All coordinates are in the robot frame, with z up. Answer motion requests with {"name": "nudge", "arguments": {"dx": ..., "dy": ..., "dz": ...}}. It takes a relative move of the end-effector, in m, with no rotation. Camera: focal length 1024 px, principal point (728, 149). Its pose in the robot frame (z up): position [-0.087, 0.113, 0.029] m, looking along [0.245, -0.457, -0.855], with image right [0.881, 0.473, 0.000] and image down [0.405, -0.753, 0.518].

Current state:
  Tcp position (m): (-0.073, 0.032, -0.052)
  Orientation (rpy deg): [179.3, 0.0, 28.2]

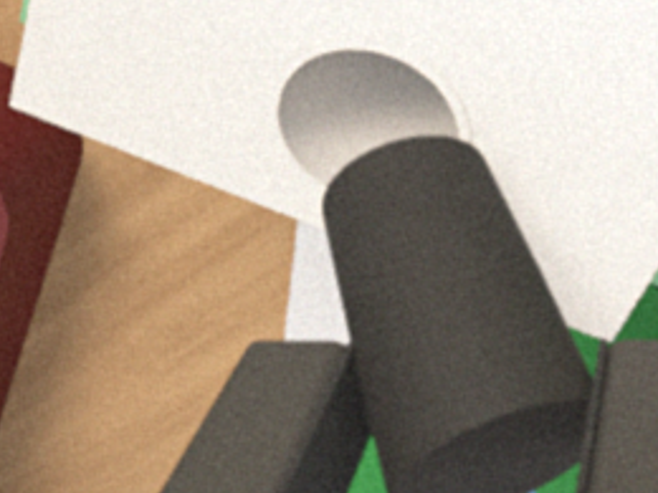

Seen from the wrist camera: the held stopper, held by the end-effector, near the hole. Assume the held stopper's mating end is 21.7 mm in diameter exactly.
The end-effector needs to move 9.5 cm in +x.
{"name": "nudge", "arguments": {"dx": 0.095, "dy": 0.000, "dz": 0.000}}
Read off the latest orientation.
[179.3, 0.0, 28.2]
